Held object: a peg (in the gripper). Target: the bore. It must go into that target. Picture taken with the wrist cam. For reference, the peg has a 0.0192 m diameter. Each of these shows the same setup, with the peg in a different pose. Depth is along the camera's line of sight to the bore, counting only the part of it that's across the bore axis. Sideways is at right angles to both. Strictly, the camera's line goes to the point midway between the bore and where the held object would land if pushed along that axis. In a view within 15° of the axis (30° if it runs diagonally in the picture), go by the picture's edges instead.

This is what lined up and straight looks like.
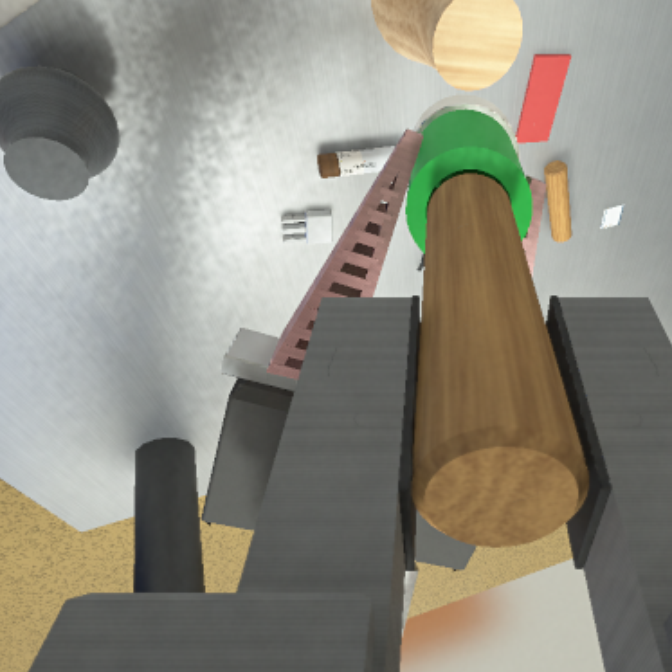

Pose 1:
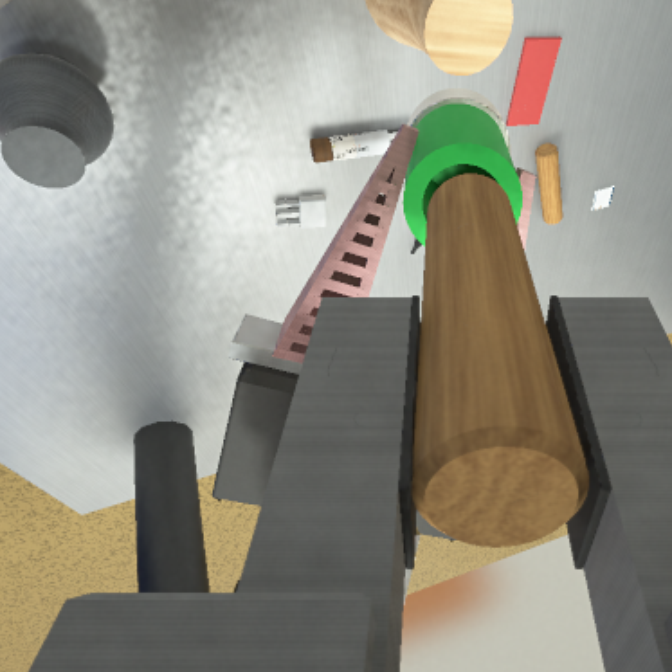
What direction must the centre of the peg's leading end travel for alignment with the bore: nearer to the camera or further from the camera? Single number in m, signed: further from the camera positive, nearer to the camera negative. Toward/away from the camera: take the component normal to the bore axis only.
0.0015
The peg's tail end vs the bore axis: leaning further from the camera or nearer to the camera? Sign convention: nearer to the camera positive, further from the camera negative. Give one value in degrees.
2
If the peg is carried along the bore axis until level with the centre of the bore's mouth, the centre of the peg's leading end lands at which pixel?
(466, 198)

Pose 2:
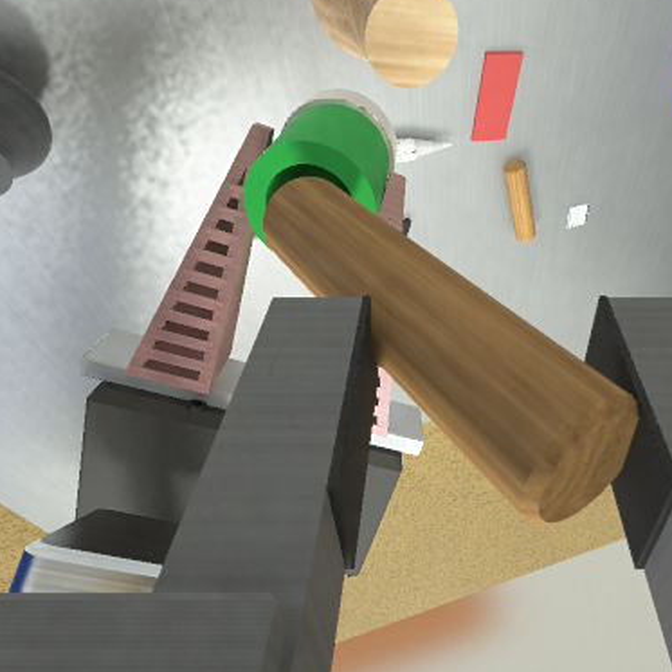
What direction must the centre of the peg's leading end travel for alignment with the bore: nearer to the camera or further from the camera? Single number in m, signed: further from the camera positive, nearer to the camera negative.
0.0000
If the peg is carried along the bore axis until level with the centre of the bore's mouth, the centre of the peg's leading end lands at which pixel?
(310, 209)

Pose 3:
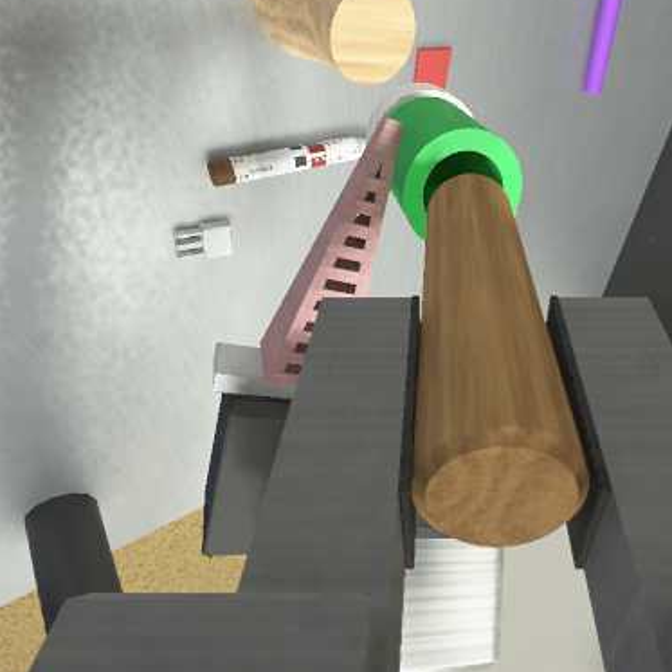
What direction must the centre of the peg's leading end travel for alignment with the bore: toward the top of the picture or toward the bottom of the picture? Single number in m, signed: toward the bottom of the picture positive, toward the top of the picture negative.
-0.0023
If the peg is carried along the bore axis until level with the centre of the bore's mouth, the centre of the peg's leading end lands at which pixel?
(460, 203)

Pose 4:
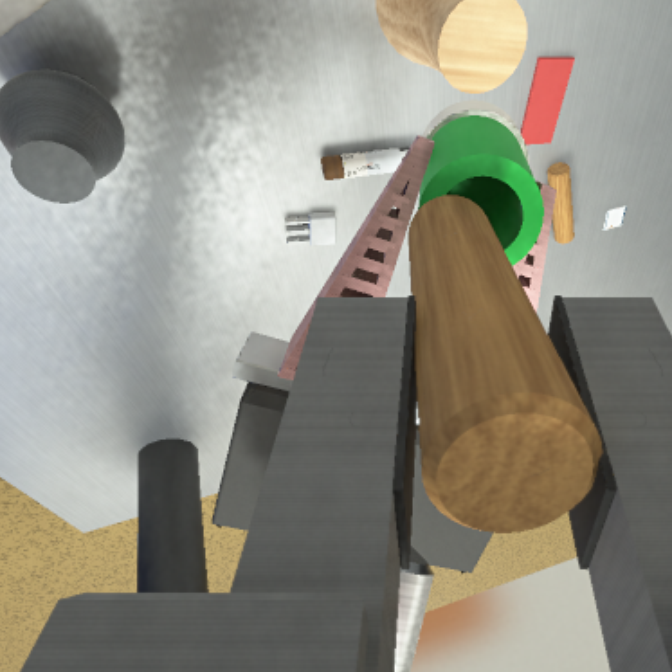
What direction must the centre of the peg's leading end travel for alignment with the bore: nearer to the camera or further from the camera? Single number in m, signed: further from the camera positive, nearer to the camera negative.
-0.0027
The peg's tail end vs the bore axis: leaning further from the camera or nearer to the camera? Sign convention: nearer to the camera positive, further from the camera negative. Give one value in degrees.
5
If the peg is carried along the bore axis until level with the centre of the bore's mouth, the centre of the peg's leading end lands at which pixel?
(449, 233)

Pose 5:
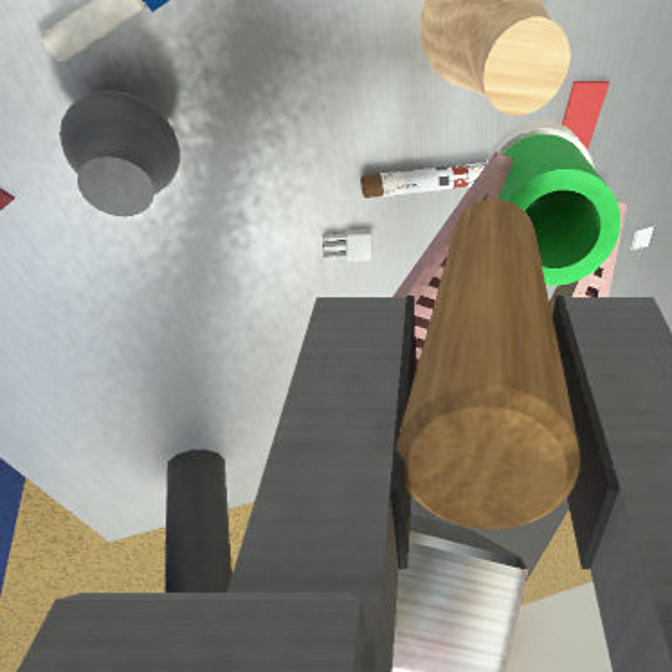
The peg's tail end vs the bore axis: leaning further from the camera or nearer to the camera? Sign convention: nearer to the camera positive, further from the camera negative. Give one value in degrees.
6
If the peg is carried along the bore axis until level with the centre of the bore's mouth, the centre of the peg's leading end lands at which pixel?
(492, 231)

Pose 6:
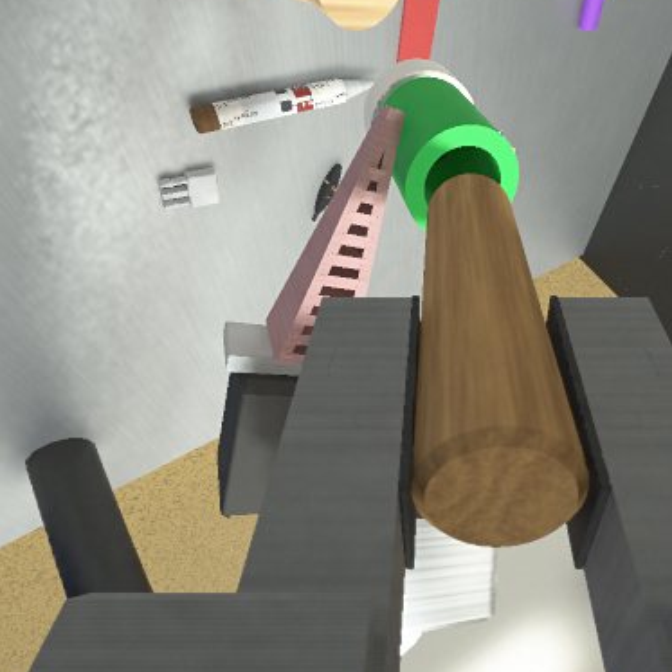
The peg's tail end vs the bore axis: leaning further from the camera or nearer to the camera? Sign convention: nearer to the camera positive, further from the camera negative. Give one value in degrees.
15
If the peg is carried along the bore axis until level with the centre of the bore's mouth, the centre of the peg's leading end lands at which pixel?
(452, 189)

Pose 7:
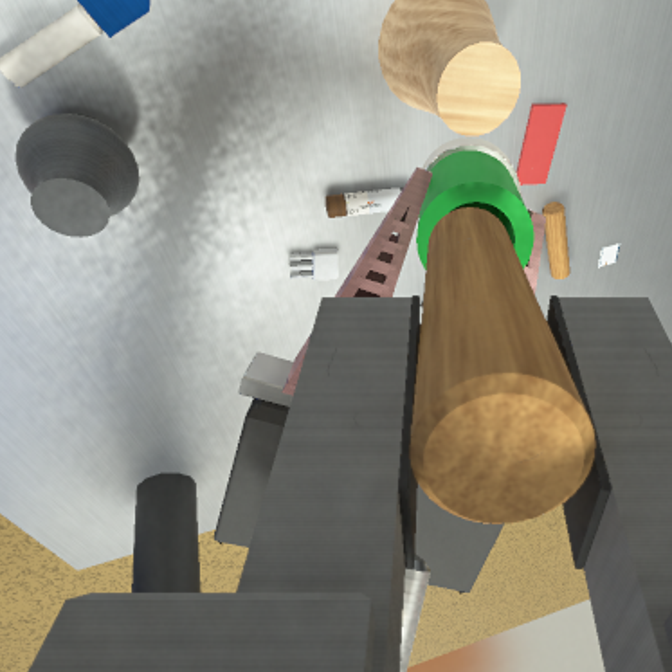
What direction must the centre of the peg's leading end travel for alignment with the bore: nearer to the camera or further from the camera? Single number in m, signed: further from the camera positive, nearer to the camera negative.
0.0014
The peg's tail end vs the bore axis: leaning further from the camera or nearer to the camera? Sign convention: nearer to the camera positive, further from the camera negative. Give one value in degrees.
5
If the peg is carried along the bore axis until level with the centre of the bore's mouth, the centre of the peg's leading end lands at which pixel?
(467, 237)
